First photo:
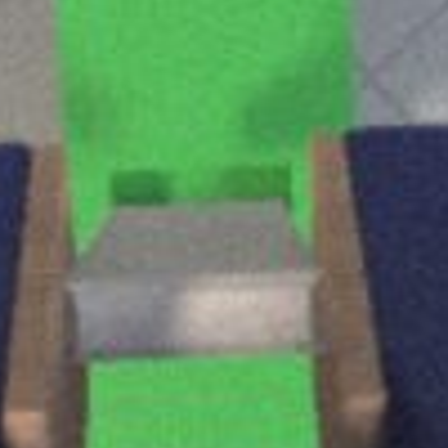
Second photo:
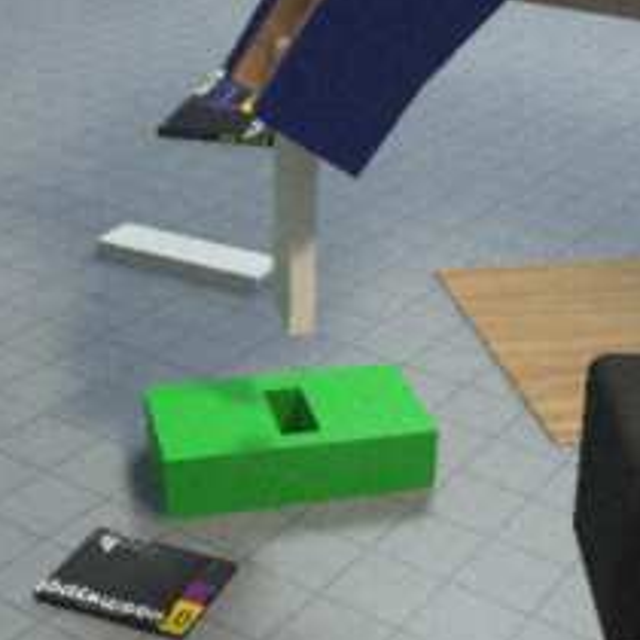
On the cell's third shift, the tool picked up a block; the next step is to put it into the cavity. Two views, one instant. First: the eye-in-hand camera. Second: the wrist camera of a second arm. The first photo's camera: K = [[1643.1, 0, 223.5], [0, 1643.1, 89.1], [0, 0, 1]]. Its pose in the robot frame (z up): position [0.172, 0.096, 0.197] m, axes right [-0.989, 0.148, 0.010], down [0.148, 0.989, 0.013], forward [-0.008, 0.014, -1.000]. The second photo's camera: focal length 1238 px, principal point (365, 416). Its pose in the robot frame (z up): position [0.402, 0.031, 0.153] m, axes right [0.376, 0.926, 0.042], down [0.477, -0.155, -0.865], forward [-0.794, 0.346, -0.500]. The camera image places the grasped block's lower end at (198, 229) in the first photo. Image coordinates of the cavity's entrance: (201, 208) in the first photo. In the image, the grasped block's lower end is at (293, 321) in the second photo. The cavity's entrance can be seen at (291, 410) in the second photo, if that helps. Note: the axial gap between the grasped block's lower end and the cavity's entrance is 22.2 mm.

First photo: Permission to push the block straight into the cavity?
Yes. It's lined up and straight, so guide it straight in.
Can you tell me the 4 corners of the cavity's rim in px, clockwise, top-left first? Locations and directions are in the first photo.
(108, 172), (290, 164), (294, 245), (112, 253)
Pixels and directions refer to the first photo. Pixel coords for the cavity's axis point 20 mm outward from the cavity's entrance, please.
(201, 226)
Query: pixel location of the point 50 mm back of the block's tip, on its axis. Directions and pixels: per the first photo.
(195, 301)
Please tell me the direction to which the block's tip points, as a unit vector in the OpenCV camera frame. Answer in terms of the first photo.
[-0.01, -0.01, 1.00]
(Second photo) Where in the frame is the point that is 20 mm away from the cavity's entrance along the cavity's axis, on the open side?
(292, 330)
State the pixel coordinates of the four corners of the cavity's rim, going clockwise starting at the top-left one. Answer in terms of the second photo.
(262, 391), (300, 387), (322, 431), (281, 435)
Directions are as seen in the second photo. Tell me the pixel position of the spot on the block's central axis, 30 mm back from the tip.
(294, 187)
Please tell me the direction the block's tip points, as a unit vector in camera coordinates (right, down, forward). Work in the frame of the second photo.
[-0.04, 0.87, 0.50]
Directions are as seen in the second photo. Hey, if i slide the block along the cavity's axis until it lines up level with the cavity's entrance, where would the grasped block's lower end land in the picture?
(291, 411)
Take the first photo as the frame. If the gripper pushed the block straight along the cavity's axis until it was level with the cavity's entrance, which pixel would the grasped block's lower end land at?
(199, 209)
